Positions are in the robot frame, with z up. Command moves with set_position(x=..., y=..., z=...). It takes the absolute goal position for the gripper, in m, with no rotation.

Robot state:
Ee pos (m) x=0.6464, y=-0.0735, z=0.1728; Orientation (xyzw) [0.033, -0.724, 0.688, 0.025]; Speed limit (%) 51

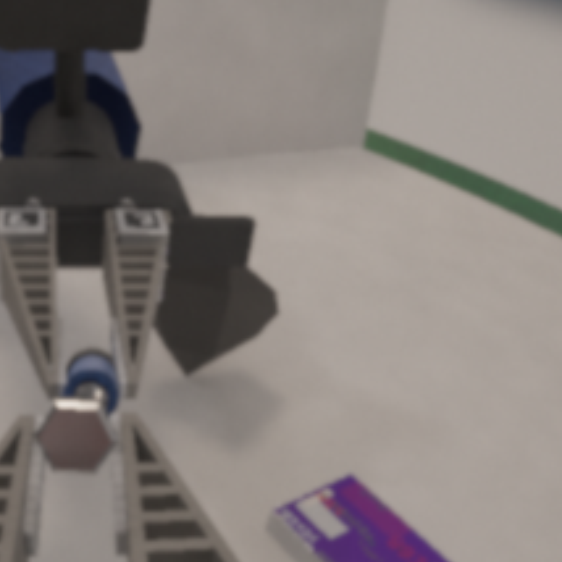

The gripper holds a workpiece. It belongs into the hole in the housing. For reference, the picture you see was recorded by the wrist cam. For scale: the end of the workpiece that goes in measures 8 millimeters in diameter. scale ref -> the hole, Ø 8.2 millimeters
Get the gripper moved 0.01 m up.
set_position(x=0.6464, y=-0.0735, z=0.1828)

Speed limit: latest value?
51%
